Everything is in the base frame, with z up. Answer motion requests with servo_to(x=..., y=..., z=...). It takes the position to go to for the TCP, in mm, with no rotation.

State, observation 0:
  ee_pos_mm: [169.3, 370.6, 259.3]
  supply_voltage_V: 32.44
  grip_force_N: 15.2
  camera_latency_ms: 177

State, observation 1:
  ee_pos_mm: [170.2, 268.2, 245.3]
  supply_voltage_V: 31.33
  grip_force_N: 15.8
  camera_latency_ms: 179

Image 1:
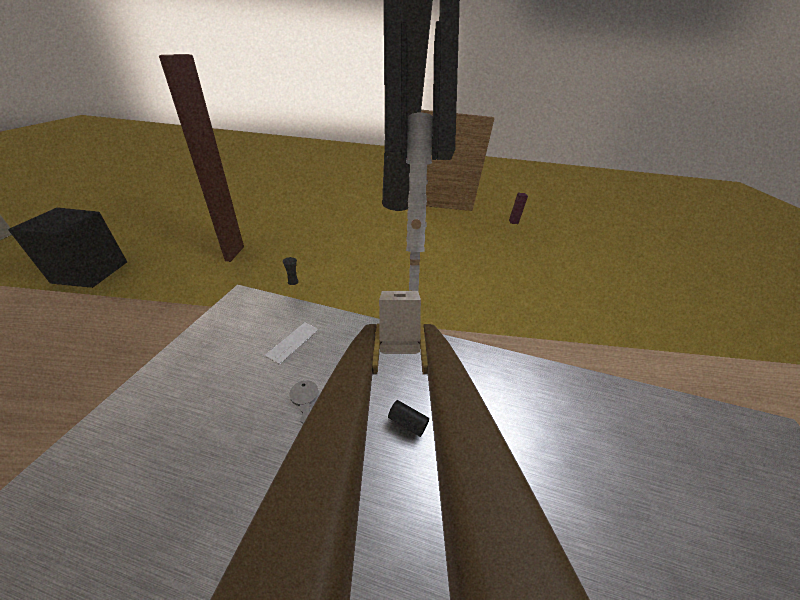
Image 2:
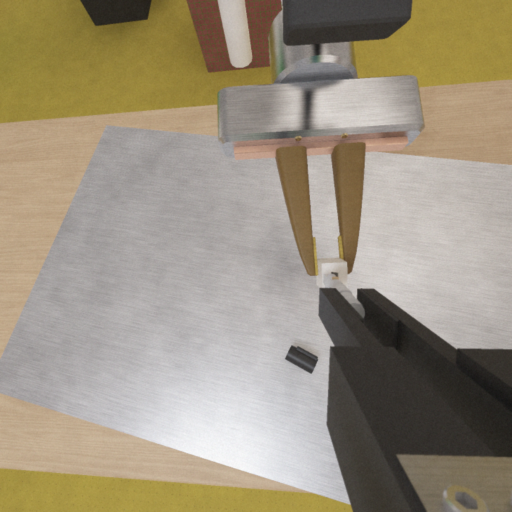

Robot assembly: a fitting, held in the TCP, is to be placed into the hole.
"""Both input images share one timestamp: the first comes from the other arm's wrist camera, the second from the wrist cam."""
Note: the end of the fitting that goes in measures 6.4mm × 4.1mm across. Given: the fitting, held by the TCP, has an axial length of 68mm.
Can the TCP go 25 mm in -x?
servo_to(x=145.2, y=268.2, z=245.3)

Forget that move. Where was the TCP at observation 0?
[169.3, 370.6, 259.3]

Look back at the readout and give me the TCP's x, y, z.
[170.2, 268.2, 245.3]
